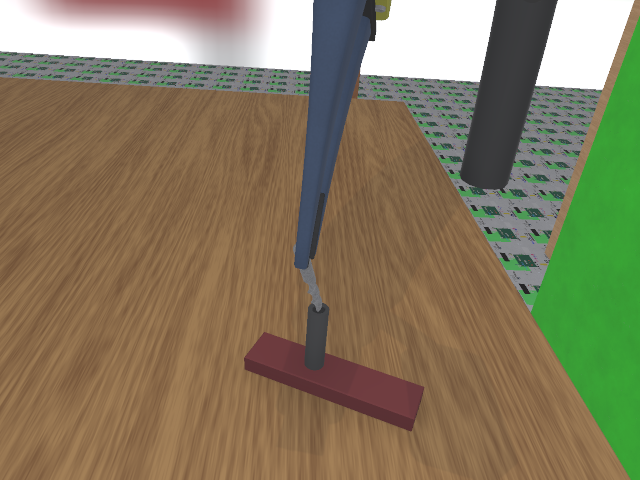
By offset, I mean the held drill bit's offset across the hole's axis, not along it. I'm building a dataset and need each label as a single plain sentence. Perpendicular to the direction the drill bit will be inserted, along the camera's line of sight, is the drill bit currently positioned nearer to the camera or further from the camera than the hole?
It is positioned nearer to the camera.

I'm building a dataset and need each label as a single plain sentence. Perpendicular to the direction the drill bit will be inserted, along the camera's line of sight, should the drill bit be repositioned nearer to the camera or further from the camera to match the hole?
It should be repositioned further from the camera.

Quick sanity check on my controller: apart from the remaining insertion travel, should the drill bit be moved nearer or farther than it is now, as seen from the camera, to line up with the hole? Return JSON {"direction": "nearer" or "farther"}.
{"direction": "farther"}

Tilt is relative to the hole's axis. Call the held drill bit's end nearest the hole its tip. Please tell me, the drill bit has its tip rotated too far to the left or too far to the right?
Too far to the right.

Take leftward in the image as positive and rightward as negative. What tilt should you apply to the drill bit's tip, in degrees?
8°

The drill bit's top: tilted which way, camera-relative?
Toward the camera.

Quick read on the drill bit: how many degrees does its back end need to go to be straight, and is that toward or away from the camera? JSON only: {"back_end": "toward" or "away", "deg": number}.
{"back_end": "away", "deg": 32}
